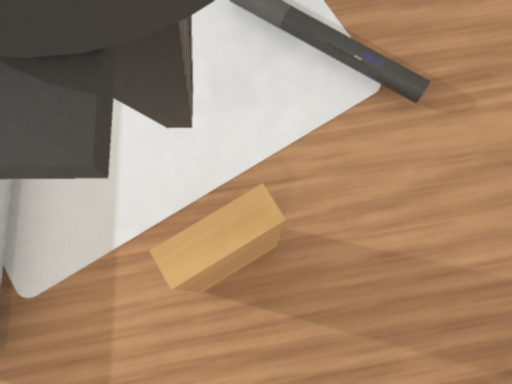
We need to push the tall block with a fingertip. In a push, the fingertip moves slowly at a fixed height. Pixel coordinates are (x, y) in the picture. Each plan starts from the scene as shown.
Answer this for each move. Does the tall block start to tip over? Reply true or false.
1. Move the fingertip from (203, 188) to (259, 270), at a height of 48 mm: true
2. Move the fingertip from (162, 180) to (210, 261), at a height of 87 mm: true
